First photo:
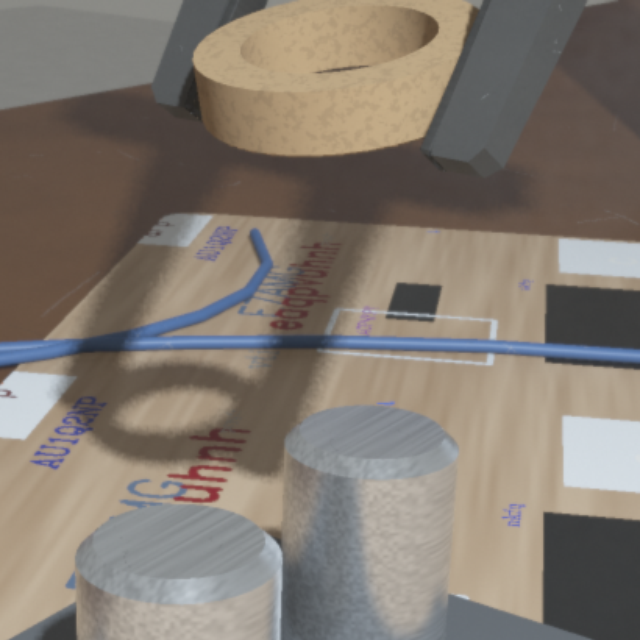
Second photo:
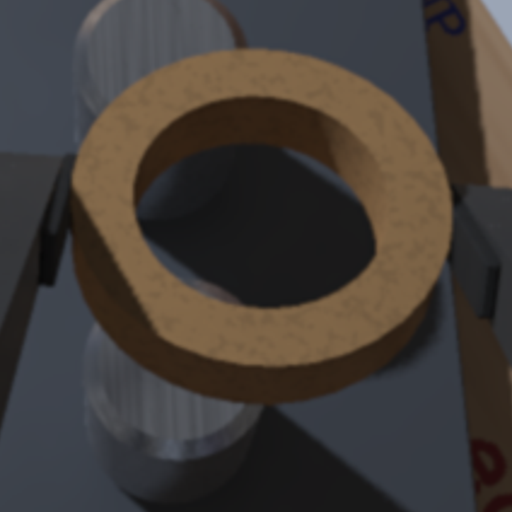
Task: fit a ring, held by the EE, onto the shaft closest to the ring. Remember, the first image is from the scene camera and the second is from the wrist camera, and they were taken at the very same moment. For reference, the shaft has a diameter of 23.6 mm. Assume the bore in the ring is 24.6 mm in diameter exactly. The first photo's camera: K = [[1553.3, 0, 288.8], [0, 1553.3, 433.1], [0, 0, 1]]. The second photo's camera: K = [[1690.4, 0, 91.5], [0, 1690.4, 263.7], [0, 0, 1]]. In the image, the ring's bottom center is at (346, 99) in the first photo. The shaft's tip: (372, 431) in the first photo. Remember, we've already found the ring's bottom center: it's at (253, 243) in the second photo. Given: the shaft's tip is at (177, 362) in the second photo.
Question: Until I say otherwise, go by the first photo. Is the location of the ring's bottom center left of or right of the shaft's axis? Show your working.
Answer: Bottom at (346, 99), shaft at (372, 431)
Gap along the axis ≈ 43.6 mm
Pushed straight on, it lands at (332, 422)
Its miss has a component of 39.7 px left
Scale that way ≈ 7.39 px/mm
Offset = 39.7 / 7.39 = 5.4 mm
Answer: Left
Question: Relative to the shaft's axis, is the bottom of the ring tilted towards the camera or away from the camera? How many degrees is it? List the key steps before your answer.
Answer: If it were straight, the ring would be seen about 80° from end-on
It's seen about 70° from end-on
Its back end leans 80 - 70 = 10° towards the camera, so its bottom points away from the camera
Answer: 10 degrees away
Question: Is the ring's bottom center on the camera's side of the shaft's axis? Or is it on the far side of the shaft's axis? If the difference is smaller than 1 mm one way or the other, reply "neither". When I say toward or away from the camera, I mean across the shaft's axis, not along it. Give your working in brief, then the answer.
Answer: The first photo: bottom at (346, 99), shaft at (372, 431)
The second photo: bottom at (253, 243), shaft at (177, 362)
Let g be the gap along the axis, d the offset away from the first photo's camera, and s the offset to the right in the first photo
s ≈ -5.4 mm
In the first photo it looks 41.5 mm out along the axis: 0.93 g + 0.37 d + 0.01 s = 41.5
In the second photo it looks 12.9 mm out along the axis: 0.26 g - 0.72 d - 0.64 s = 12.9
Solving: g = 43.6 mm, d = 2.6 mm
Answer: Far side
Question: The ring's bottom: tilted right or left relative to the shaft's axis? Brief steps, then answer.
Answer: Bottom at (346, 99)
10 mm back along its center line: (337, 22)
If it were straight, that would be at (349, 18)
The difference has a component of 11.7 px left
At about 8.13 px/mm, that's 11.7 / 8.13 = 1.4 mm
Its back end leans asin(1.4 / 10) = 8° that way, so its bottom points right
Answer: Right
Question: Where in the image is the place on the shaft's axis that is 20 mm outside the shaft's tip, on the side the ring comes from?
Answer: (379, 288)
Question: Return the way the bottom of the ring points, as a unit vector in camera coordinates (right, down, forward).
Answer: [0.13, 0.84, 0.53]
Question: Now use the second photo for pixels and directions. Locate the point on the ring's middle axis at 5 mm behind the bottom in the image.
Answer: (258, 215)
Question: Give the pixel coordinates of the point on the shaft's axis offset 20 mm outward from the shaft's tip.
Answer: (184, 317)
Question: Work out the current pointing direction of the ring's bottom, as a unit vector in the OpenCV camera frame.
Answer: [-0.01, 0.53, 0.85]
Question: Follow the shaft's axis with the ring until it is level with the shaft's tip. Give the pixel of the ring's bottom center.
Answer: (225, 357)
